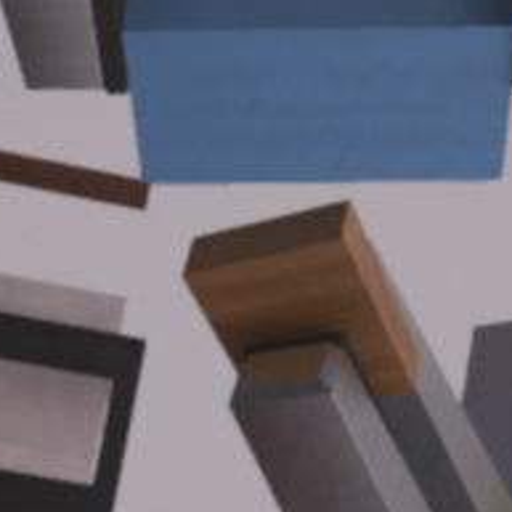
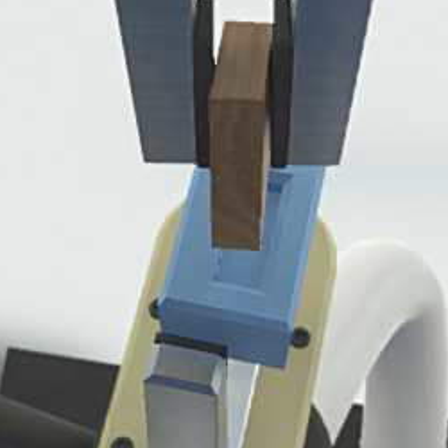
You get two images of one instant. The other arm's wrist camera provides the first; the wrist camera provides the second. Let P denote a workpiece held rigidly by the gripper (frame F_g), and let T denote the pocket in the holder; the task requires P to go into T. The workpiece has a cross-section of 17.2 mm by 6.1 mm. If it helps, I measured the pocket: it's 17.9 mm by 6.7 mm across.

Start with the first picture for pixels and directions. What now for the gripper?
Tilt the workpiece's tail end 21 degrees to the left and 6 degrees away from the viewer, pivoting on its leading end. Turn it 7 degrees clockwise, as seen from its tail end. Shift the workpiece 5 mm to the right. Then slide it straight in.
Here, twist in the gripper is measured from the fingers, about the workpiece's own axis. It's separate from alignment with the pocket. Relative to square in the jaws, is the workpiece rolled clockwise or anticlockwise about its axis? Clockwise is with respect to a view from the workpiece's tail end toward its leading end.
clockwise
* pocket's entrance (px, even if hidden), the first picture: (314, 117)
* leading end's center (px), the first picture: (264, 236)
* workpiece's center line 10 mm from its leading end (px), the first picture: (302, 310)
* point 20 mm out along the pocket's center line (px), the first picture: (316, 279)
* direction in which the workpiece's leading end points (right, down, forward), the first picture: [-0.38, -0.69, -0.62]
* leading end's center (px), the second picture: (241, 207)
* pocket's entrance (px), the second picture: (249, 227)
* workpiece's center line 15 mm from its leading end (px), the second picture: (242, 106)
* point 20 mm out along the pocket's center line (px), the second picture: (255, 149)
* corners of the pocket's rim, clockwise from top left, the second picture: (239, 171), (283, 180), (260, 286), (213, 276)
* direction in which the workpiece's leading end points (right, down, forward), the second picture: [-0.02, 0.68, 0.73]
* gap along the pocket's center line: 14 mm
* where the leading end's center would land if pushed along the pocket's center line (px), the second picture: (238, 256)
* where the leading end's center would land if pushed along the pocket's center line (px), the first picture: (258, 122)
